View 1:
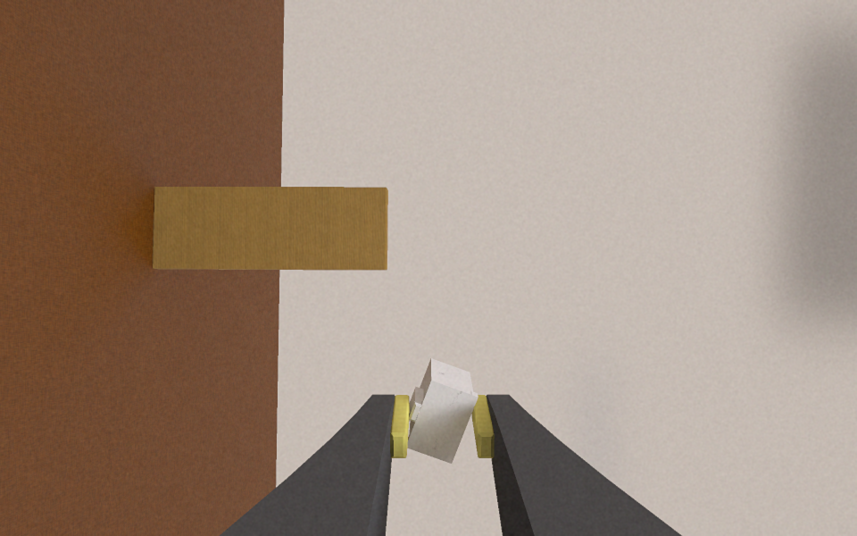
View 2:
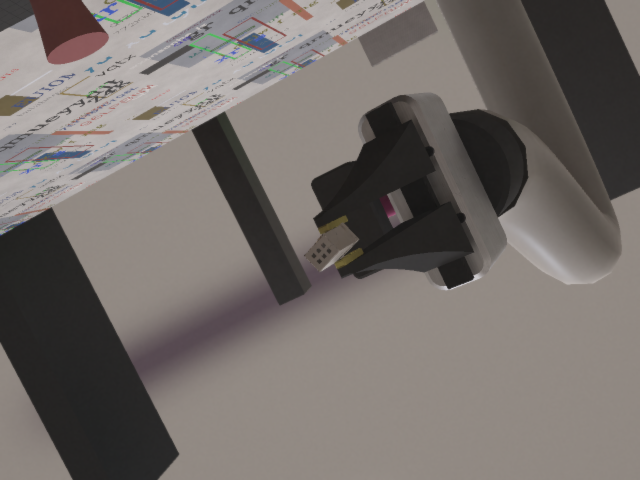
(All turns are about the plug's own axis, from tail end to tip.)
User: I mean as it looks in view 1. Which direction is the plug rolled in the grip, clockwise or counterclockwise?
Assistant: clockwise
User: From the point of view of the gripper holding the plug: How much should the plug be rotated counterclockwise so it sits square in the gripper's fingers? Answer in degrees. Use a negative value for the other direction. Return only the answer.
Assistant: 20
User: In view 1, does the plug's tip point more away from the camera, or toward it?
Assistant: away
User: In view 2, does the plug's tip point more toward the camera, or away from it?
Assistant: toward
